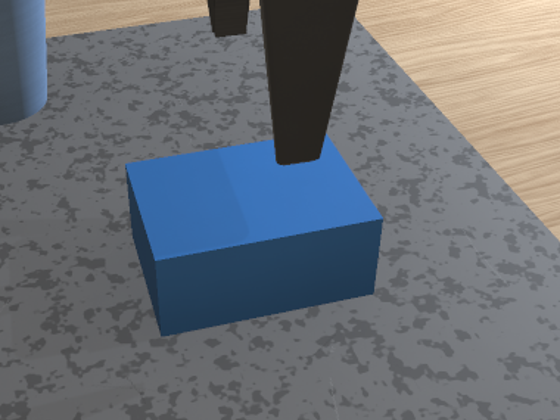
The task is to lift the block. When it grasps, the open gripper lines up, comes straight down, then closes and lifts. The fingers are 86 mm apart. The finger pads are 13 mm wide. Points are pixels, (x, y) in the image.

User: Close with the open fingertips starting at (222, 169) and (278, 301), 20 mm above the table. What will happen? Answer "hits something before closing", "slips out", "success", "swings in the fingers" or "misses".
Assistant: success
